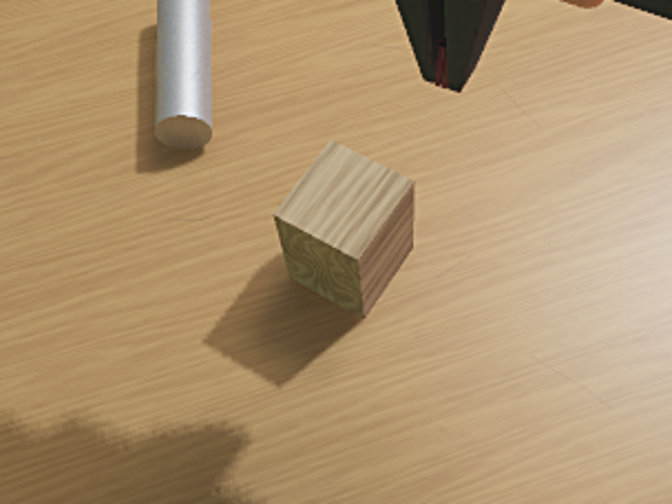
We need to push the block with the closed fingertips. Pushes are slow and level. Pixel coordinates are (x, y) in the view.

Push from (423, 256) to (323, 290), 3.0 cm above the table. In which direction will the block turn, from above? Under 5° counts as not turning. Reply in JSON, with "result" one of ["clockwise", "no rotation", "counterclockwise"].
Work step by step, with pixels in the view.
In the view, it goes mostly left.
The center of mass is at (348, 232). Projected to the push's height, it's at (347, 225).
The push's line passes below the center of mass.
Pushing left, below the center of mass, turns it clockwise.
Answer: {"result": "clockwise"}
